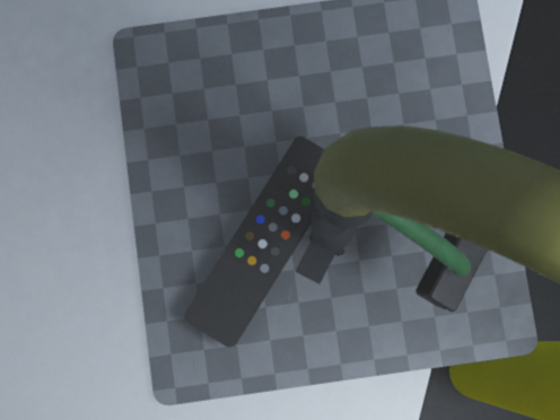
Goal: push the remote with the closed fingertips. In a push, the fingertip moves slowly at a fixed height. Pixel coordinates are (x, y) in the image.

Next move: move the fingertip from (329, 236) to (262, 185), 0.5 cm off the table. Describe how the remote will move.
It slides, and turns counterclockwise by about 35° (seen from above).
